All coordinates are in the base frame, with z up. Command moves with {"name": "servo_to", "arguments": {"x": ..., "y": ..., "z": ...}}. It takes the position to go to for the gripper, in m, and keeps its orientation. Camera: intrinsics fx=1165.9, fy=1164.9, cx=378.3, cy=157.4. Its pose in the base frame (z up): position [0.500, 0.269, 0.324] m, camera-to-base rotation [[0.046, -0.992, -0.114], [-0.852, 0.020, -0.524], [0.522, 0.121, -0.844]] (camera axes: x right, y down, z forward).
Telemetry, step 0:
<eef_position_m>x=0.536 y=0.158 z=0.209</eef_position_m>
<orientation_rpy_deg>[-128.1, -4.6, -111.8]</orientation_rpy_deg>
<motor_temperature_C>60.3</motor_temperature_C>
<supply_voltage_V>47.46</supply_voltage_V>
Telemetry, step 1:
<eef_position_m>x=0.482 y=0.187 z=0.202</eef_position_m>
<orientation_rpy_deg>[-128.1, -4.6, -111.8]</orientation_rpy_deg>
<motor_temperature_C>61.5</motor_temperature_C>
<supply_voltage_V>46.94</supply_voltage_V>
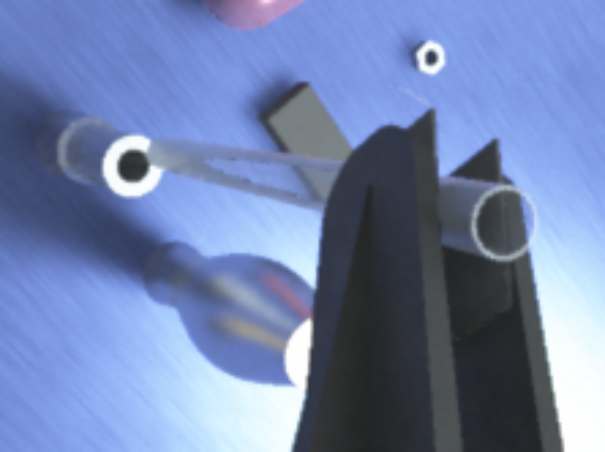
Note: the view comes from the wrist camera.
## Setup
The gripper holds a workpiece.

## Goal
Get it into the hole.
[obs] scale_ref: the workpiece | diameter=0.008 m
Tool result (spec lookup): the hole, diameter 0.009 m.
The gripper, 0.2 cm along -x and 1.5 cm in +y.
{"name": "servo_to", "arguments": {"x": 0.480, "y": 0.202, "z": 0.202}}
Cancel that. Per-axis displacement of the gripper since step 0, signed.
x=-0.054 y=0.029 z=-0.007
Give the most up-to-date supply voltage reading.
46.94 V
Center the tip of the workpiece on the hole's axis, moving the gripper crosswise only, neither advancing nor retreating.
{"name": "servo_to", "arguments": {"x": 0.477, "y": 0.189, "z": 0.202}}
